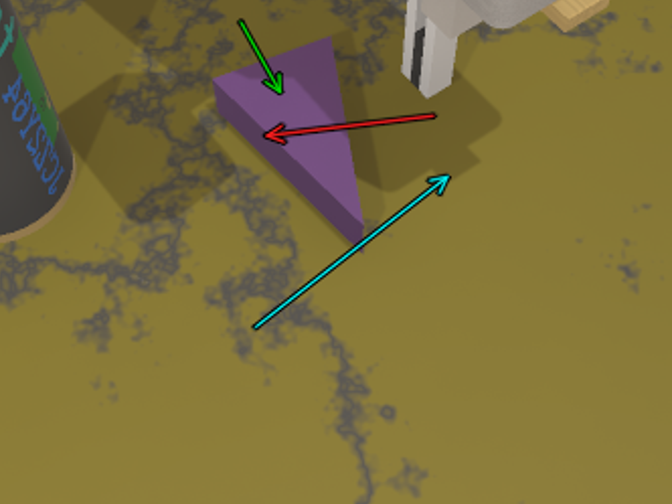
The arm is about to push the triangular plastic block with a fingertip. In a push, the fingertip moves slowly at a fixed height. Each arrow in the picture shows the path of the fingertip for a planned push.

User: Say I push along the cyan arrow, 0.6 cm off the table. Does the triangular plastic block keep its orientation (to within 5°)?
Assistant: No
